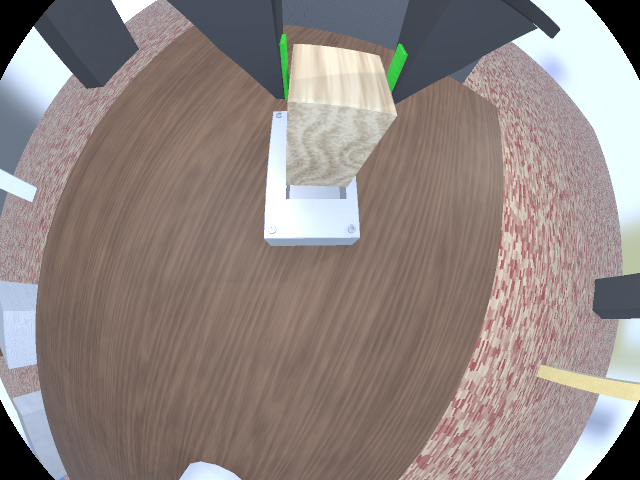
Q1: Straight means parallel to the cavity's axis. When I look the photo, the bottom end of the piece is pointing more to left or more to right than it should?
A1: left
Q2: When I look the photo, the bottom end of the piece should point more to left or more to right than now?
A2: right
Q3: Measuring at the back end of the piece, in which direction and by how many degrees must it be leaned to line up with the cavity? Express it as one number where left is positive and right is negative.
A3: +5°
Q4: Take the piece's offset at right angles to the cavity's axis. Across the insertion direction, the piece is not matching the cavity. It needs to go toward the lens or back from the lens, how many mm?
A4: Toward the lens, 2.3 mm.
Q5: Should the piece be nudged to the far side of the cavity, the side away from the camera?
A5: No
